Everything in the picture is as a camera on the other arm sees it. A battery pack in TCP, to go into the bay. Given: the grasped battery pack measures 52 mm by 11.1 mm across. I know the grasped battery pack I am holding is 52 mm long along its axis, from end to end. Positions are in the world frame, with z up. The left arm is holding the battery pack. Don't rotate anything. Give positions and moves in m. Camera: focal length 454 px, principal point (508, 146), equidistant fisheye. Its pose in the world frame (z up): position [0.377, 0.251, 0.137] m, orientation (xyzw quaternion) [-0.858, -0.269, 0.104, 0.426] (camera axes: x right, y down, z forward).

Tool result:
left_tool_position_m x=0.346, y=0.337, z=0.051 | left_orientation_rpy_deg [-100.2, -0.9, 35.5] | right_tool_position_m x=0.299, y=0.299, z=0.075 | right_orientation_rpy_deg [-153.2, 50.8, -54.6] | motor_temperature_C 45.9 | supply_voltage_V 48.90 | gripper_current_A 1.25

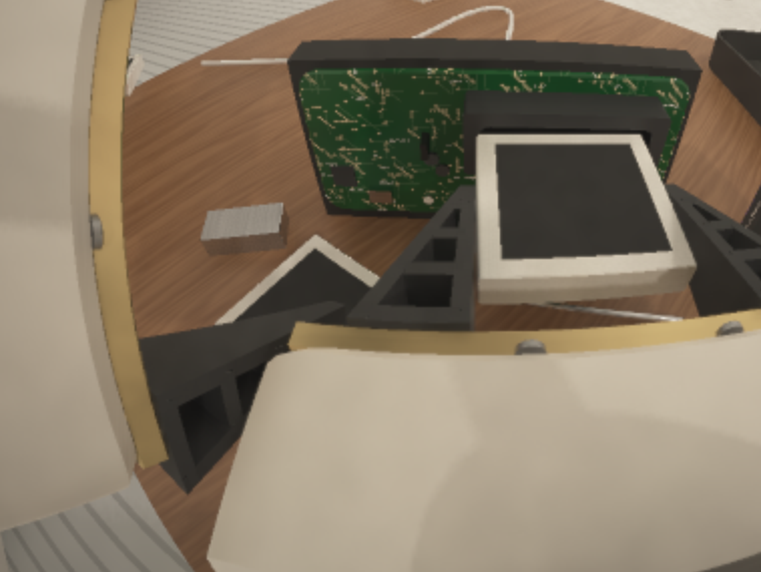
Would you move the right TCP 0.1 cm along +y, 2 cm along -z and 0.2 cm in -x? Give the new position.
x=0.297, y=0.300, z=0.055
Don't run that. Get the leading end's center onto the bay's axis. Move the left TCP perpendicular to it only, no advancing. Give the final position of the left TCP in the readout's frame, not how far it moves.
x=0.348, y=0.338, z=0.051
